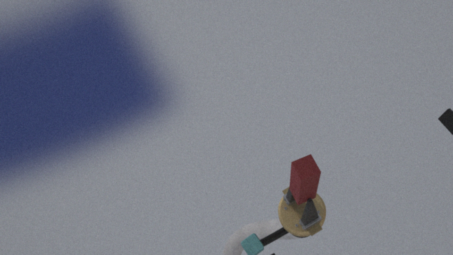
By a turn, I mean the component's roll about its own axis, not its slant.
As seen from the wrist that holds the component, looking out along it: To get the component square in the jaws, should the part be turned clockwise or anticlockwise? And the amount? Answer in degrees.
clockwise, 7°
